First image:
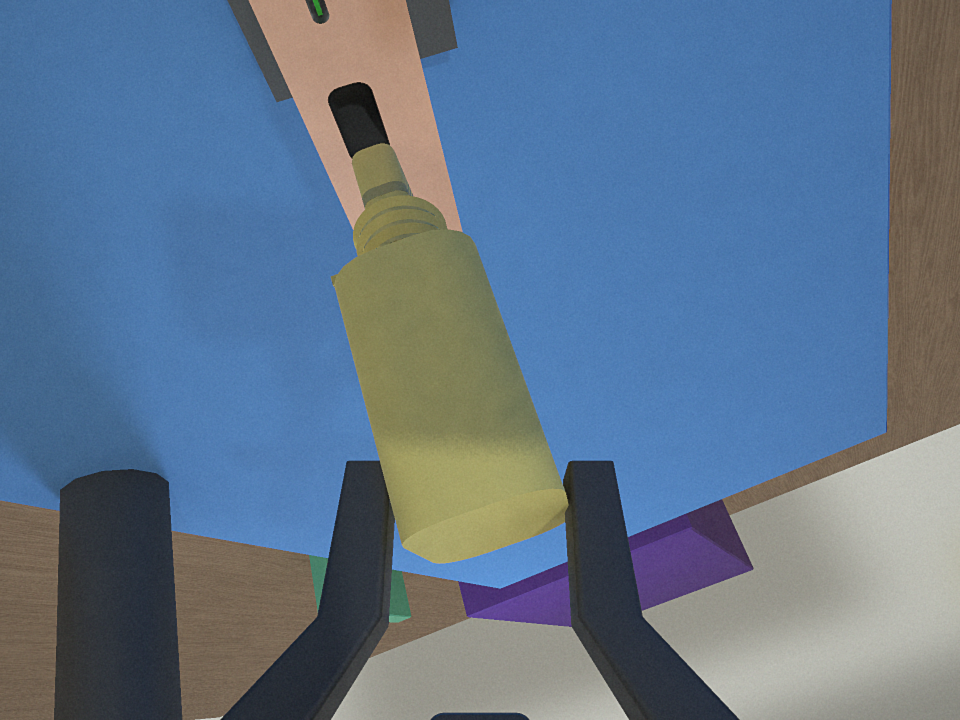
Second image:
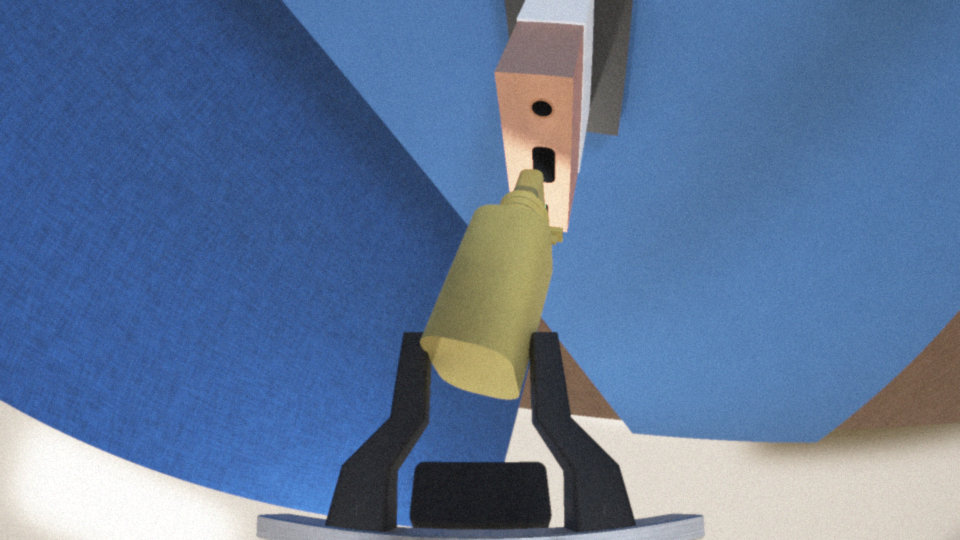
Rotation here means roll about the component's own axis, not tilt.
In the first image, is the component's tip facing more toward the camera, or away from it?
away
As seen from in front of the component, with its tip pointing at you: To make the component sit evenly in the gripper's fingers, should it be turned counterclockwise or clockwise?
counterclockwise
